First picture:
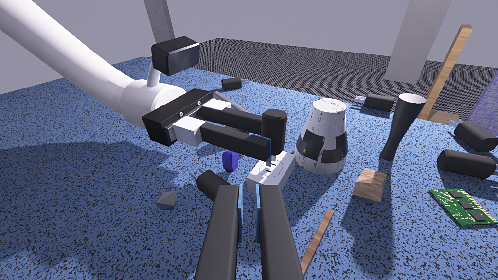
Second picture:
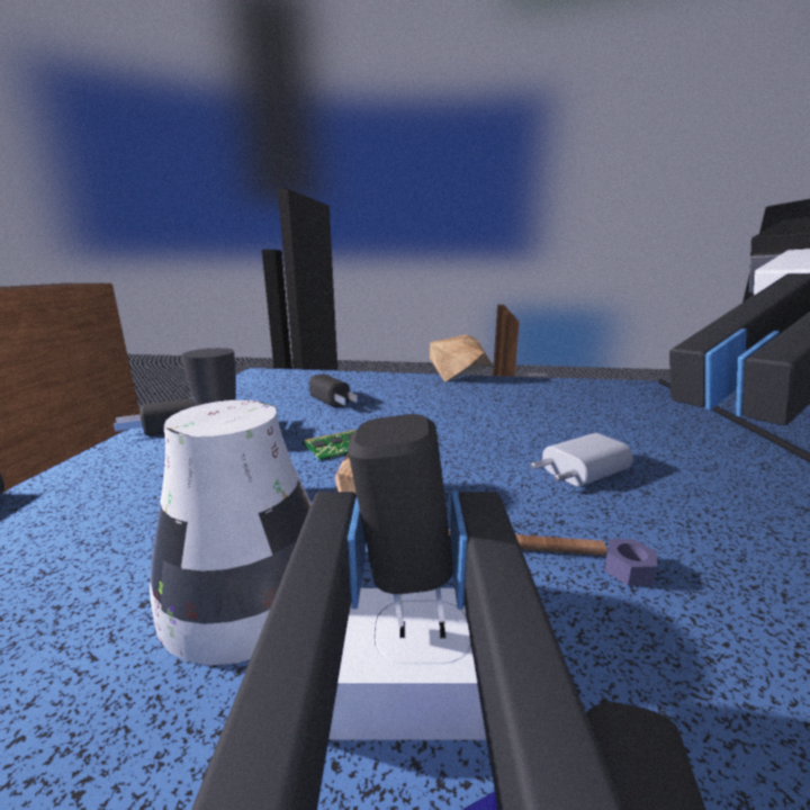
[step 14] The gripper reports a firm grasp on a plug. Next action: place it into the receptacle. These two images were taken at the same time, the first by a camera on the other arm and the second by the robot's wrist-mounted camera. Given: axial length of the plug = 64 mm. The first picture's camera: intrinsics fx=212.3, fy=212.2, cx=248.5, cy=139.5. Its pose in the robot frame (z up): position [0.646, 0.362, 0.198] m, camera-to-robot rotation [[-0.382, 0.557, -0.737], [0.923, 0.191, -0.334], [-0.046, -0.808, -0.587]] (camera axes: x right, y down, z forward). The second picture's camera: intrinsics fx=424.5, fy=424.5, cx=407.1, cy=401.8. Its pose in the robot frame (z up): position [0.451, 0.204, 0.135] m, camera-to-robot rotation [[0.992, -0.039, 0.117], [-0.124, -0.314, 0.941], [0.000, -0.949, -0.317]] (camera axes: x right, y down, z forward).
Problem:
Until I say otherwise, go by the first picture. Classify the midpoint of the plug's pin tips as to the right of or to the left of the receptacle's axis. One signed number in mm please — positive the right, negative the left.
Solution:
-0.5
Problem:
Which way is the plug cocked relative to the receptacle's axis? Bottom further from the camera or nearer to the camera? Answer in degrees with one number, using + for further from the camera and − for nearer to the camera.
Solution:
-7
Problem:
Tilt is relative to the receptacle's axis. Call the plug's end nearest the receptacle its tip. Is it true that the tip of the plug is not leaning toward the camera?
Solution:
No
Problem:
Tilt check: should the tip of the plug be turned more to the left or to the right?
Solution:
right
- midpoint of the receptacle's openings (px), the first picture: (271, 167)
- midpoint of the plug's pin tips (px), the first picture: (270, 163)
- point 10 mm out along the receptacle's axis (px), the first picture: (271, 161)
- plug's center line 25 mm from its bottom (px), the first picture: (272, 145)
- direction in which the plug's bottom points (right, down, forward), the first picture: [-0.02, 0.87, 0.49]
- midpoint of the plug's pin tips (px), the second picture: (421, 616)
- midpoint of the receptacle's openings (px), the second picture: (422, 629)
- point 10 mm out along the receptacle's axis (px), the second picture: (422, 604)
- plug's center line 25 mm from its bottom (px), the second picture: (411, 550)
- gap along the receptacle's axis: 6.0 mm
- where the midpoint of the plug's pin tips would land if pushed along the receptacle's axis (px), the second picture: (421, 631)
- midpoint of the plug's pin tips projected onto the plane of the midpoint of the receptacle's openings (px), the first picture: (270, 167)
